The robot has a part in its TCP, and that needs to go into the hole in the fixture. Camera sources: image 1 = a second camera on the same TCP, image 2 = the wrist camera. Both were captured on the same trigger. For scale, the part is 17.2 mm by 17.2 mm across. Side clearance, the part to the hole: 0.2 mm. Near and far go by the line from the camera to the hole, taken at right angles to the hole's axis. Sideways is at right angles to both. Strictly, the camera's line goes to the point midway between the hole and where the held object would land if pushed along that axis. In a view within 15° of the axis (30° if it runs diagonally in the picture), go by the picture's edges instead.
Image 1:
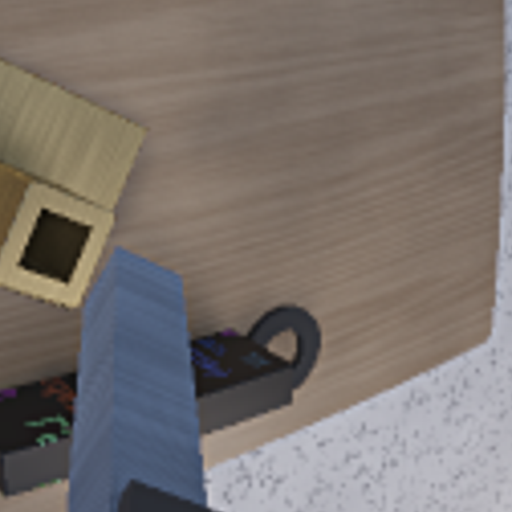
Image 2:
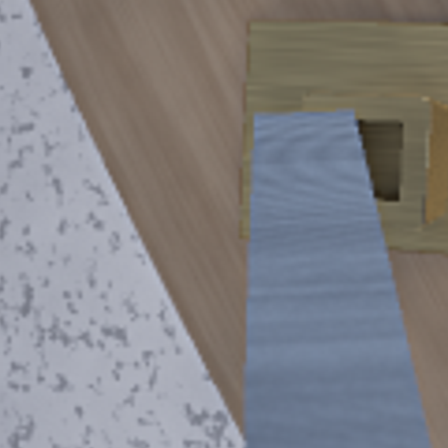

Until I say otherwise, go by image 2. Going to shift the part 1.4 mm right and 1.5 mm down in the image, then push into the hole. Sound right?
Not yet. Swing the part's tail end 17 degrees left and 24 degrees up in the image, pivoting on its tip. Then make that move, and guide it straight in.
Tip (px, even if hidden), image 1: (132, 288)
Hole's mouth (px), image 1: (55, 246)
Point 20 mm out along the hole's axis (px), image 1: (88, 268)
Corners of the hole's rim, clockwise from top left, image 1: (41, 207), (93, 227), (68, 284), (16, 266)
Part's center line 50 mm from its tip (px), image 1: (133, 406)
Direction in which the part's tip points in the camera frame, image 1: [0.00, -0.28, 0.96]
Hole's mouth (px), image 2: (362, 159)
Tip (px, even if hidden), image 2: (305, 155)
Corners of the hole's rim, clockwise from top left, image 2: (326, 118), (403, 122), (399, 201), (322, 196)
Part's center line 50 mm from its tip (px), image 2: (320, 319)
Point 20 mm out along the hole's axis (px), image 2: (339, 161)
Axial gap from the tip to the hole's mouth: 39.1 mm
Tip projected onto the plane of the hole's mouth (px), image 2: (356, 153)
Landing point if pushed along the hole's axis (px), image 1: (61, 243)
